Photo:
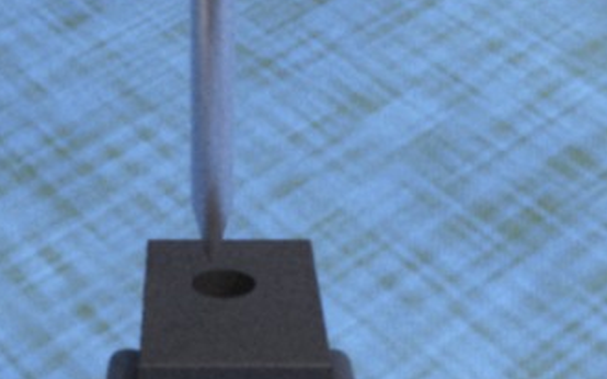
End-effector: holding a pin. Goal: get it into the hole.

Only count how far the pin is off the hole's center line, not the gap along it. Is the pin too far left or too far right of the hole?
left

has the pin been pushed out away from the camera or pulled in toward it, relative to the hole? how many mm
pushed out away from the camera, 1.0 mm

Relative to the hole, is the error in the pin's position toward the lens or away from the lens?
Away from the lens

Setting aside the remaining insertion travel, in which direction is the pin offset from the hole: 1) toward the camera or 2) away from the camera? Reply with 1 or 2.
2
